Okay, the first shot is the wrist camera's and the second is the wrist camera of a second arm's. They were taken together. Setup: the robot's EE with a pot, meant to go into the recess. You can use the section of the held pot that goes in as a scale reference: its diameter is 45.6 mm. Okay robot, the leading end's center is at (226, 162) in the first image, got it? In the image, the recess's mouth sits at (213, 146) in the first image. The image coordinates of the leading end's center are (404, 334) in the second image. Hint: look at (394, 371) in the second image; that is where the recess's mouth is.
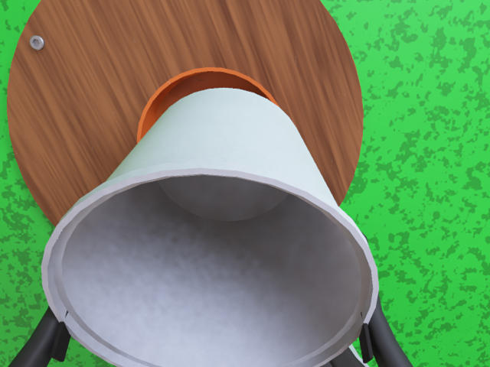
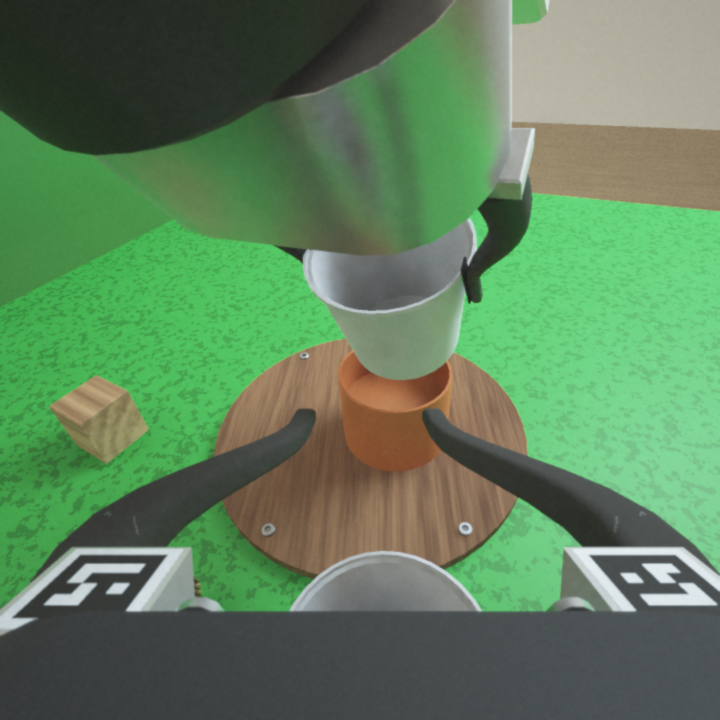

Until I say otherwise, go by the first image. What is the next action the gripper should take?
Swing the pot's back end 18° toward the top of the picture, pivoting on its leading end. Move the pot 5 mm to the left. Then slide it straight in.
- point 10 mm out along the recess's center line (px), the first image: (211, 152)
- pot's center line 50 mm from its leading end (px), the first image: (212, 305)
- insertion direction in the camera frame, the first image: [-0.02, -0.28, 0.96]
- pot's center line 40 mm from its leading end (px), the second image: (390, 267)
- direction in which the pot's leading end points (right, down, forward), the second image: [0.20, 0.55, 0.81]
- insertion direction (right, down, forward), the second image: [0.06, 0.77, 0.64]
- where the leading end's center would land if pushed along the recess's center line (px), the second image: (404, 374)
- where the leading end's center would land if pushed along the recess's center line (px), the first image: (228, 147)
